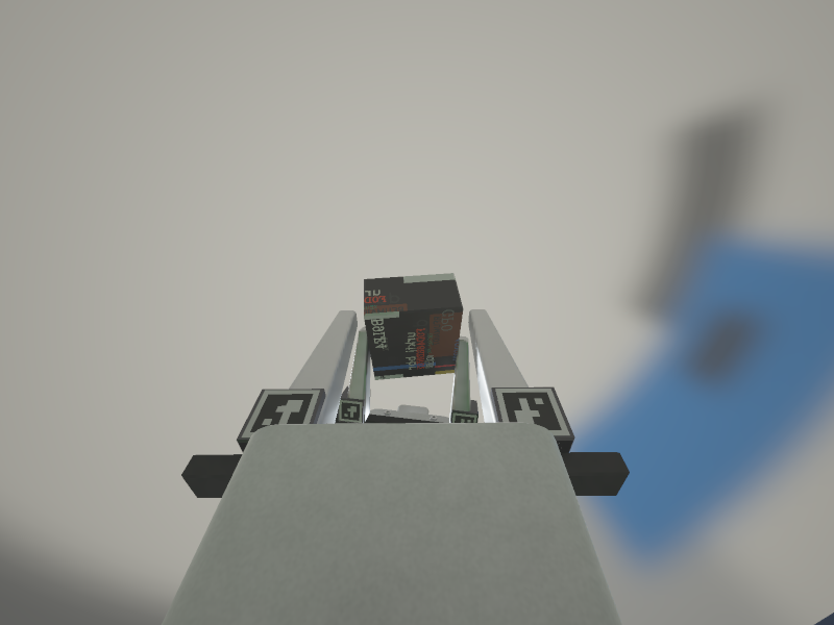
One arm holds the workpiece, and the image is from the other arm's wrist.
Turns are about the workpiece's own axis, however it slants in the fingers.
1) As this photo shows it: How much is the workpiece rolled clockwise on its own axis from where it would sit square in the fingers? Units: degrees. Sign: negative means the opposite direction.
-13
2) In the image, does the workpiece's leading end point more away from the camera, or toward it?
Toward
